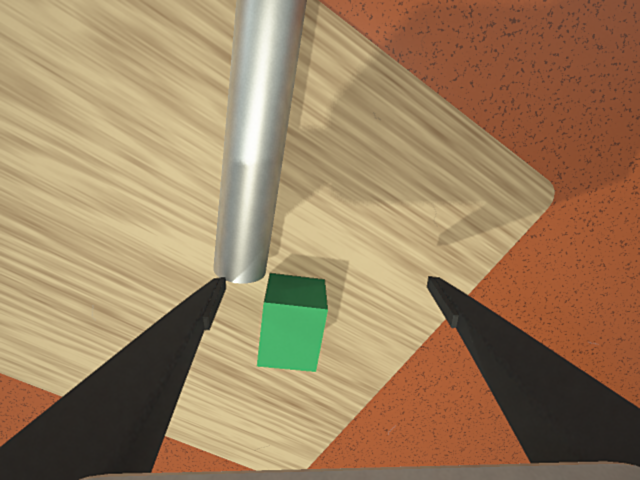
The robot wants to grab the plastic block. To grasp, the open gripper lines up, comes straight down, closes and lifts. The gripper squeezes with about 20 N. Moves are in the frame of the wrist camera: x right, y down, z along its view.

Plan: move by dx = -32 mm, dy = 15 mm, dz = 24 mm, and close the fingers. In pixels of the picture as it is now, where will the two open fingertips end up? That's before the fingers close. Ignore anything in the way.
(178, 304) and (354, 303)

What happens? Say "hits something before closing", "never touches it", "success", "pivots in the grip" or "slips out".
success

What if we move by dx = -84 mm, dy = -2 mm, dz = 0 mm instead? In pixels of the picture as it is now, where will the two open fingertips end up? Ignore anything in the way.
(44, 277) and (248, 276)

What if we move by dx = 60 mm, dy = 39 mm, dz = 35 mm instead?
(349, 344) and (512, 342)

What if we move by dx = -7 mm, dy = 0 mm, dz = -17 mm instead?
(197, 287) and (422, 286)
